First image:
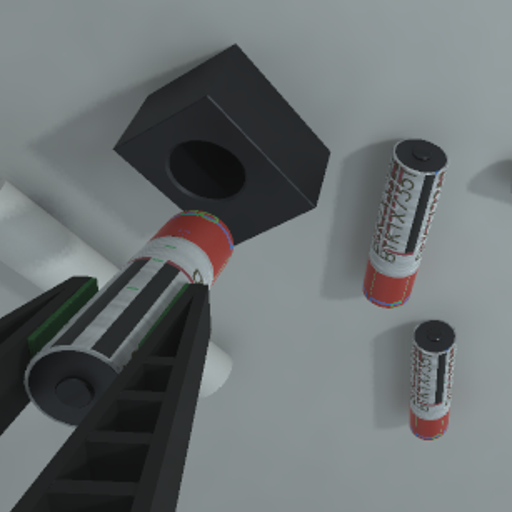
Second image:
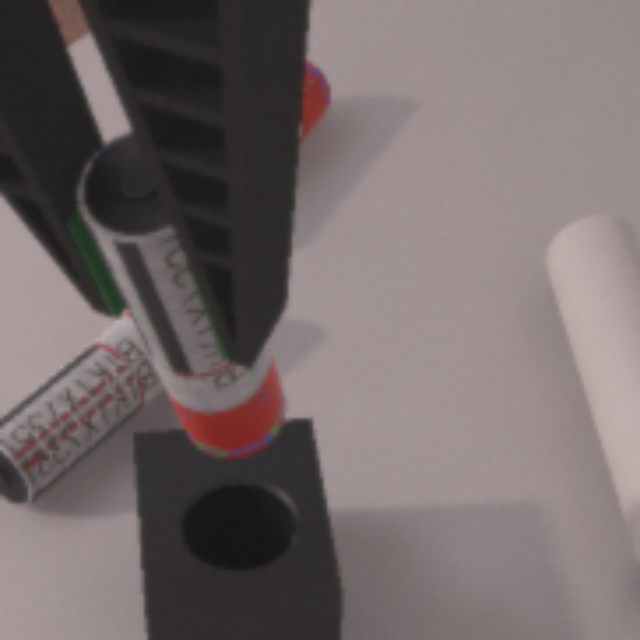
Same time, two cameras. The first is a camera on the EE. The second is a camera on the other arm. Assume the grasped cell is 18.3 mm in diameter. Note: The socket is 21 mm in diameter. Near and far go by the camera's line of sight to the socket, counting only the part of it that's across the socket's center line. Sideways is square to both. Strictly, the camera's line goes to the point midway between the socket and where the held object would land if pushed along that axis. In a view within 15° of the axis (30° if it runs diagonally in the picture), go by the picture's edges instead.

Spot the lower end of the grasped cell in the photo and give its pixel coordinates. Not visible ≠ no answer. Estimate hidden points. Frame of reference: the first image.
(198, 241)
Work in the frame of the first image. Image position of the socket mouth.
(206, 172)
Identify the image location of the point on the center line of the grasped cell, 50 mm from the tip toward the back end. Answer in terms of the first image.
(114, 344)
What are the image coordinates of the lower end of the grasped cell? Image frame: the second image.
(234, 411)
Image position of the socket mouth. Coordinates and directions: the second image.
(239, 523)
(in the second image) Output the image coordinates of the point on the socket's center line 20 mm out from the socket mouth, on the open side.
(237, 448)
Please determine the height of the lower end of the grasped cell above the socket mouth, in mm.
22 mm
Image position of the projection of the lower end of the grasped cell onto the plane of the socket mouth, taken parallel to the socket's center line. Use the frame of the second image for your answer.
(237, 497)
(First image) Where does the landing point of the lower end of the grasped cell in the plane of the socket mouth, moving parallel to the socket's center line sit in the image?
(221, 188)
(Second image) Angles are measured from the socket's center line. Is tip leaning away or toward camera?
away
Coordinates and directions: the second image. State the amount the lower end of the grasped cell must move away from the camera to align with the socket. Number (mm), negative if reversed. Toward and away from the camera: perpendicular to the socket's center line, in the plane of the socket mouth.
-6
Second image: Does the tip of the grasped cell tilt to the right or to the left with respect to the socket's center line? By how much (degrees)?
right, 10°
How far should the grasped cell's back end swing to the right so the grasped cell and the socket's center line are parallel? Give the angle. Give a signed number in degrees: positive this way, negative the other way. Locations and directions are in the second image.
10
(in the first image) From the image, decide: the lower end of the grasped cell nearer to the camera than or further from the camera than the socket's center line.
further
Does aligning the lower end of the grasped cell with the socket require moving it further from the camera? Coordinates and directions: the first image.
no
